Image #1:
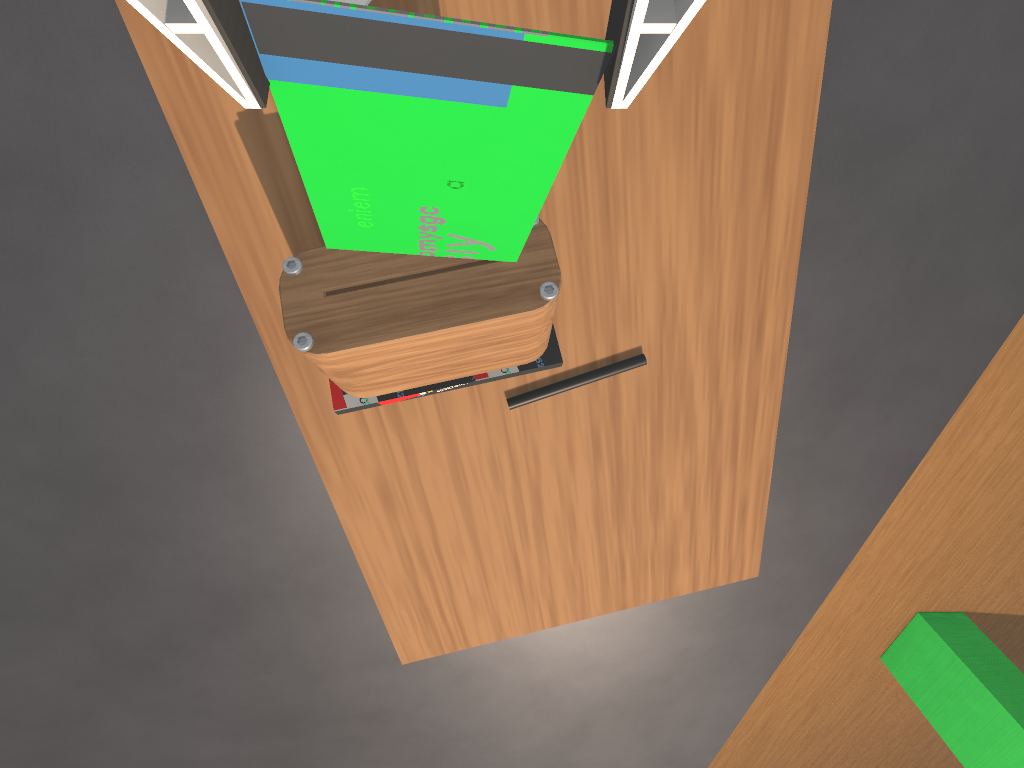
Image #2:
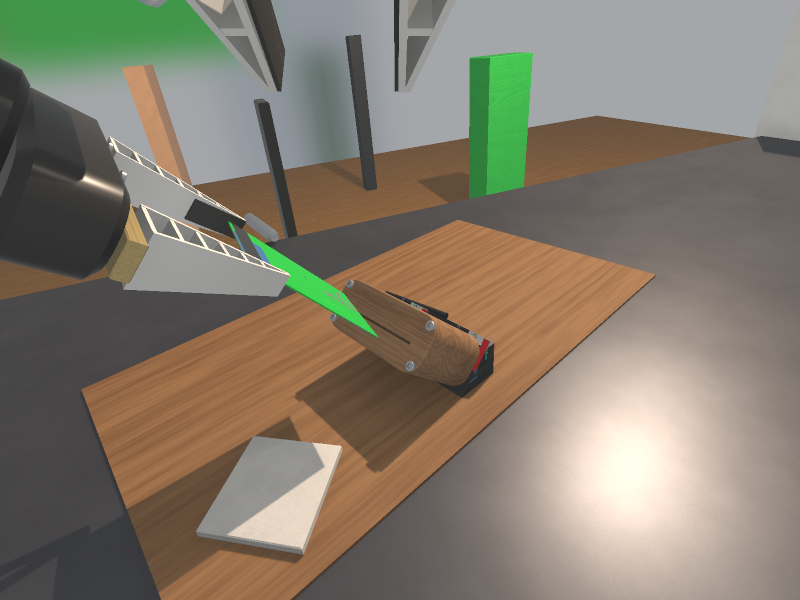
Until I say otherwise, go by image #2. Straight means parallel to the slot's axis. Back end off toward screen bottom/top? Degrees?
Toward screen top, 7°
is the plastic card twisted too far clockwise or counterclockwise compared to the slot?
clockwise
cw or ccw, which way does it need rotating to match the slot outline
ccw
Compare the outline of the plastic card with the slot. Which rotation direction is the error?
Clockwise
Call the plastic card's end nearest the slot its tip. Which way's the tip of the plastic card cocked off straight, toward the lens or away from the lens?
Toward
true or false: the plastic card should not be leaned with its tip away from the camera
false
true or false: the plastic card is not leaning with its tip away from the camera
true
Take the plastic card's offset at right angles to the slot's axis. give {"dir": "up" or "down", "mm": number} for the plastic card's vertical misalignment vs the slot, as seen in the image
{"dir": "up", "mm": 1.9}
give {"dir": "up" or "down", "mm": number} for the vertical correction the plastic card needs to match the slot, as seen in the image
{"dir": "down", "mm": 1.9}
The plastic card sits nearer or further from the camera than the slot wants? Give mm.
Further, 5.4 mm.
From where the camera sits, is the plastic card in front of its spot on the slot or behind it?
behind
